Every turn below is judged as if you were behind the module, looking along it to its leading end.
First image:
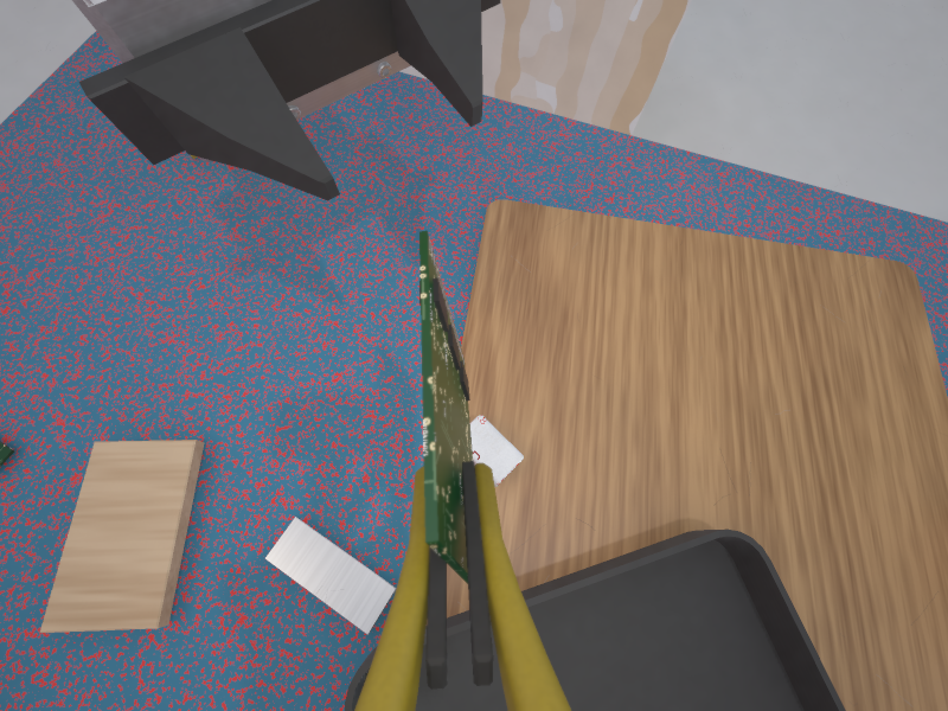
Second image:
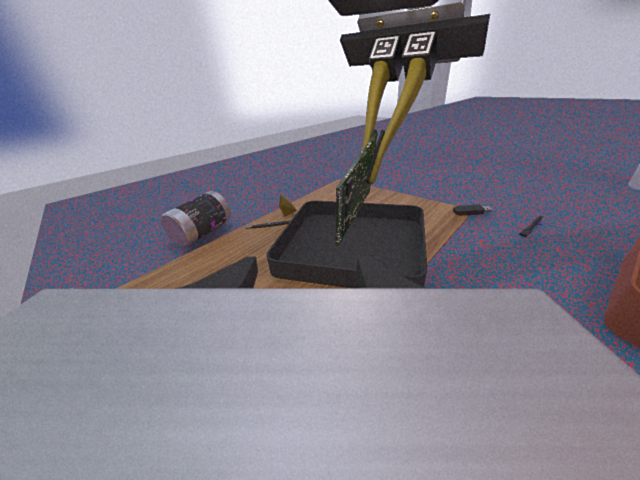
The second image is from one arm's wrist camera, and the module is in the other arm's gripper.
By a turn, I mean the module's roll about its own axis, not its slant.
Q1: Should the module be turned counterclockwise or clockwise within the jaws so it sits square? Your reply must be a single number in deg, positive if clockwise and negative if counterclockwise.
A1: 10

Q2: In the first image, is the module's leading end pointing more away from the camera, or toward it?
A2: away

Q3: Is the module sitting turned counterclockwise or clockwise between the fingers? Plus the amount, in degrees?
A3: 10° counterclockwise
